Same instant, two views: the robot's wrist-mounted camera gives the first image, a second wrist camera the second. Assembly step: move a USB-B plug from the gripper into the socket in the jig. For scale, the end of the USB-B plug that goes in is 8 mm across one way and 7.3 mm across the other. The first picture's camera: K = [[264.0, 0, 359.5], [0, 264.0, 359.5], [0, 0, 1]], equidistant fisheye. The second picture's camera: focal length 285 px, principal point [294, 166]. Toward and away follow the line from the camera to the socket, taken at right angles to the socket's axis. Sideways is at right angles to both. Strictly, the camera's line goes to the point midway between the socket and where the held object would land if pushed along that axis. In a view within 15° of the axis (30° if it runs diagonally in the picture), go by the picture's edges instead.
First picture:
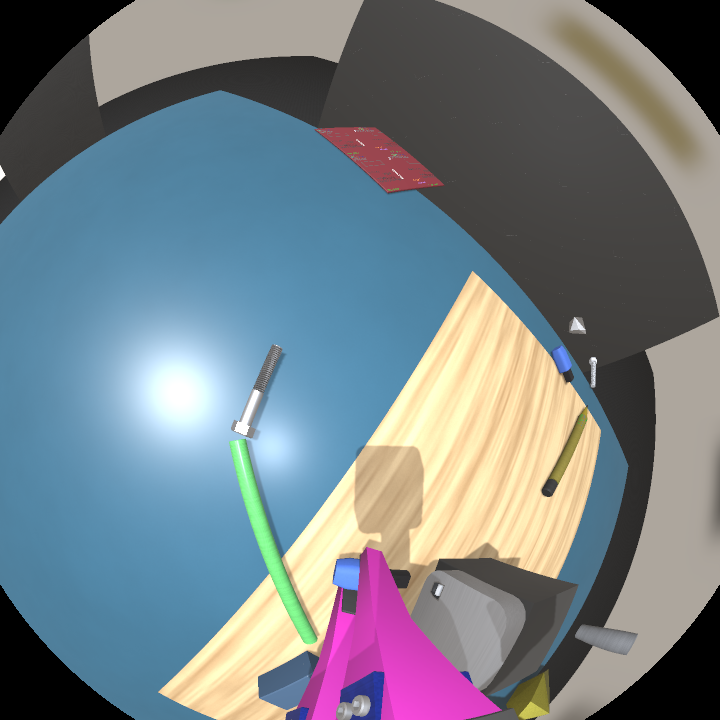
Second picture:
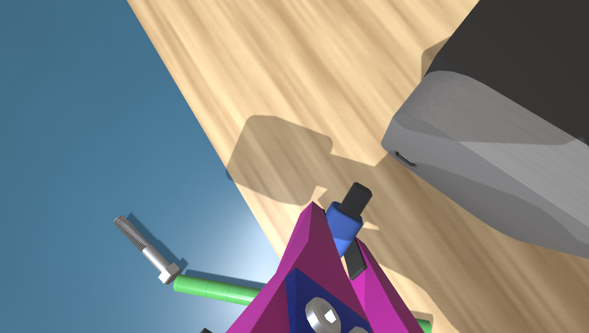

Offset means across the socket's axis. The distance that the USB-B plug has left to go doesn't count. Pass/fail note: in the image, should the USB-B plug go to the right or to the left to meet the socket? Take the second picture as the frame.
To the right
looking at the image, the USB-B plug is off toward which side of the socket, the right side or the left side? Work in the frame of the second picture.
the left side
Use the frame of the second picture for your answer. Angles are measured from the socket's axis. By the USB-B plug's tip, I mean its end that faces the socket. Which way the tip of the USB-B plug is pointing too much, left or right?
It points too much to the left.
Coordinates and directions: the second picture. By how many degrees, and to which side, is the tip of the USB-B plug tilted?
6° to the left
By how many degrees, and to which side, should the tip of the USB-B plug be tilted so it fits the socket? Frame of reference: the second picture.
6° to the right
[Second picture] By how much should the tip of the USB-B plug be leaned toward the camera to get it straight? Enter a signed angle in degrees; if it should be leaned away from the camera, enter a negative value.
-14°
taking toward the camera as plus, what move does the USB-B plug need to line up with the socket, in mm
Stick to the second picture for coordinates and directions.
+2.9 mm
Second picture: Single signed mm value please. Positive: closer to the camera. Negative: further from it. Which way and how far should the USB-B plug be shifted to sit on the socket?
2.9
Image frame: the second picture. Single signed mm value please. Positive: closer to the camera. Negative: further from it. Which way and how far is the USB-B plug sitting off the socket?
-2.9
